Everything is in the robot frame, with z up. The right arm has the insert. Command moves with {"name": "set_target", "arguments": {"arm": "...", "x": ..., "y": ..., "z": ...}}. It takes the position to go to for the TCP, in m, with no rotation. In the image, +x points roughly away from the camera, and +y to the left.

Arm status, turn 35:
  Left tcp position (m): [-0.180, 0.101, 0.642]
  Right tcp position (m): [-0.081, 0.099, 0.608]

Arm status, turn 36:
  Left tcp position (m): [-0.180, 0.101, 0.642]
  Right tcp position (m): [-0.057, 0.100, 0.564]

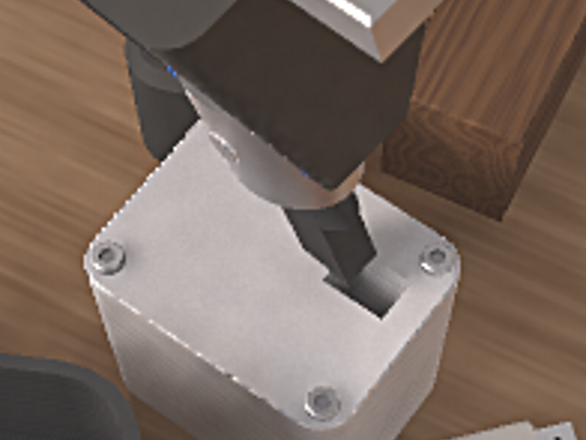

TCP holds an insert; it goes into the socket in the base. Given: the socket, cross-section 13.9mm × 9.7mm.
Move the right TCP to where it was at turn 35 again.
{"name": "set_target", "arguments": {"arm": "right", "x": -0.081, "y": 0.099, "z": 0.608}}
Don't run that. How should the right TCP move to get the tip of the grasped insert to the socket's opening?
{"name": "set_target", "arguments": {"arm": "right", "x": -0.061, "y": 0.095, "z": 0.560}}
